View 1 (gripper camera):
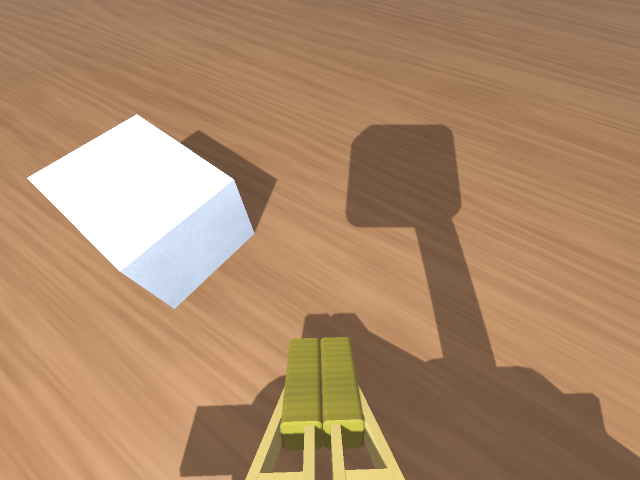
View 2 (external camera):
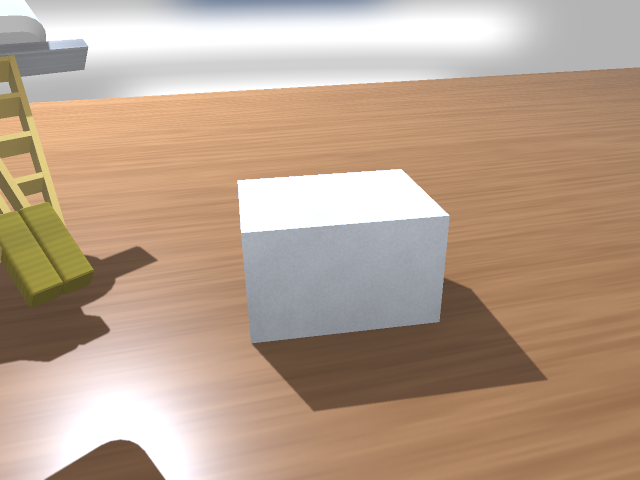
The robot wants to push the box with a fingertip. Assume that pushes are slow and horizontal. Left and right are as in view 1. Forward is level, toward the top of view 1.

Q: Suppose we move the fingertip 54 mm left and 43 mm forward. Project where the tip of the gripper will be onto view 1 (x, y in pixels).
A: (195, 243)

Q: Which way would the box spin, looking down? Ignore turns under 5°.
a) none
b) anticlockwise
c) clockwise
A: a
